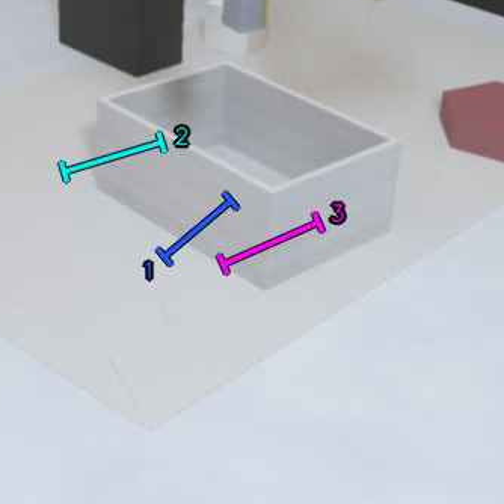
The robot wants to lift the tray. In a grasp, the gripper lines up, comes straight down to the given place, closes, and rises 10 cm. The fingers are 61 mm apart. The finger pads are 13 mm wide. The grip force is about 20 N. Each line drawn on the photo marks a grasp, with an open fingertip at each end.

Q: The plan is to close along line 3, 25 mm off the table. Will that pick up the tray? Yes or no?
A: No
